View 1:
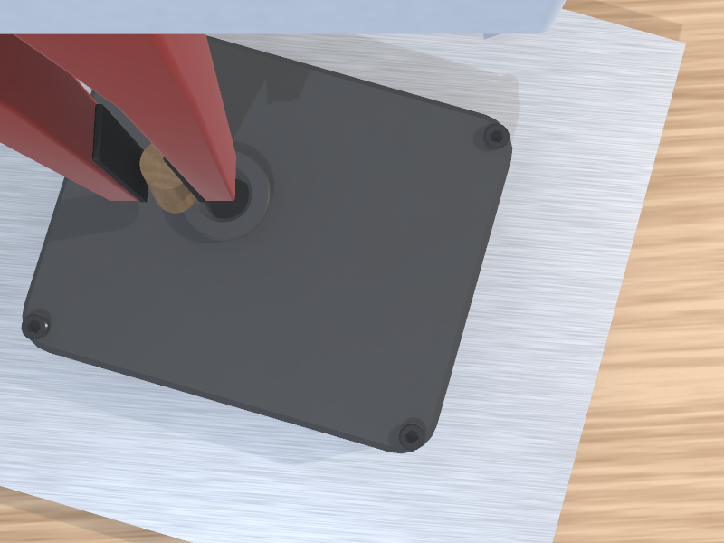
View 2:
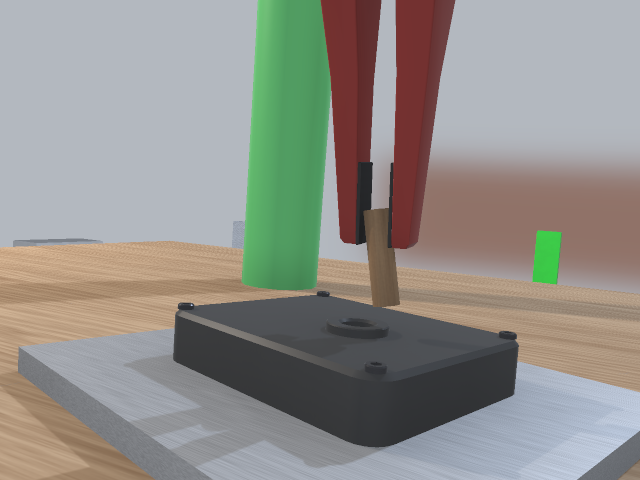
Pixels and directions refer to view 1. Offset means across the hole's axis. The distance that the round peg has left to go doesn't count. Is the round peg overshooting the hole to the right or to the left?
left
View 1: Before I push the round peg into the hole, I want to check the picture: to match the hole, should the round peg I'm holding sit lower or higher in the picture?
higher
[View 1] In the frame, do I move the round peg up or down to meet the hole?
up
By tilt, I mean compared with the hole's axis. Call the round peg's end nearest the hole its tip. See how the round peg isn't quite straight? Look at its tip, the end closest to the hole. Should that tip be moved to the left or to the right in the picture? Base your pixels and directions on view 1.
Right
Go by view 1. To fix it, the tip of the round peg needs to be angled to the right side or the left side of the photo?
It needs to be angled to the right side.
